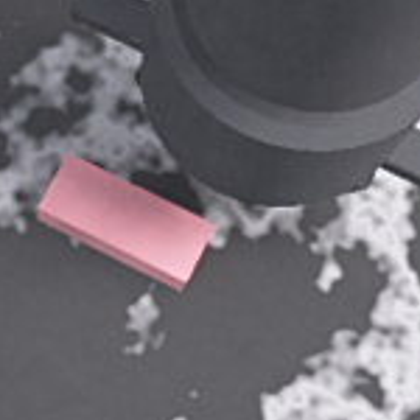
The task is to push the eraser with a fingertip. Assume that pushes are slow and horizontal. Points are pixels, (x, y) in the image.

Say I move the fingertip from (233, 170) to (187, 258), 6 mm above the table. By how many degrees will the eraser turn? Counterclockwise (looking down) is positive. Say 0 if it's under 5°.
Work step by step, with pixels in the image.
In the image, it goes mostly down.
The center of mass is at (125, 222).
The push's line passes right of the center of mass.
Pushing down, right of the center of mass, turns it clockwise.
Answer: -33
